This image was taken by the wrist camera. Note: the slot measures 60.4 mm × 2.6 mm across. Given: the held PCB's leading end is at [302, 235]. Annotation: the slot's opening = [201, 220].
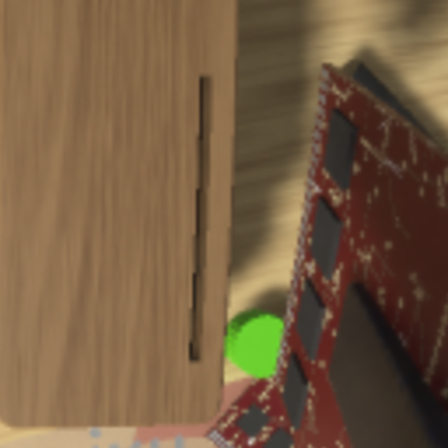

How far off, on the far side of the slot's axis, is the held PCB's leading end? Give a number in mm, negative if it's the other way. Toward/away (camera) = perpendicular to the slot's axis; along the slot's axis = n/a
7.6

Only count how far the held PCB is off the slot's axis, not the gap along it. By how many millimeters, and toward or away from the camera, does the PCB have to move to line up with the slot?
7.6 mm toward the camera.

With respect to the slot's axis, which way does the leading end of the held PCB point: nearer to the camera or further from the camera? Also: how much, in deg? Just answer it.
further, 4°

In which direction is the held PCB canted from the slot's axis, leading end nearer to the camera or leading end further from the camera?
further

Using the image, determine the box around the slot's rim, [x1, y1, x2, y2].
[188, 74, 212, 362]

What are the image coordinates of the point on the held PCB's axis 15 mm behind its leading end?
[326, 276]

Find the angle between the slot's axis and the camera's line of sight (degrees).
18°

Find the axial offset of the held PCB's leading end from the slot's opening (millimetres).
33.4 mm

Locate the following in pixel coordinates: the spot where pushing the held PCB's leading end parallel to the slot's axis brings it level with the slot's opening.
[237, 220]
